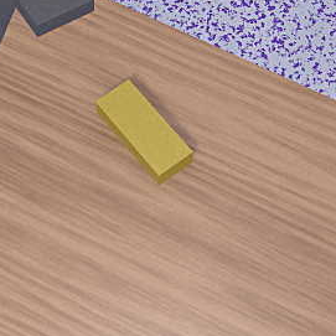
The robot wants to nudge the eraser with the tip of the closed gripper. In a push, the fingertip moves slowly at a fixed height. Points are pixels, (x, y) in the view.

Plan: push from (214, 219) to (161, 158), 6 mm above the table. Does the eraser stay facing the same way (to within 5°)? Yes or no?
Yes
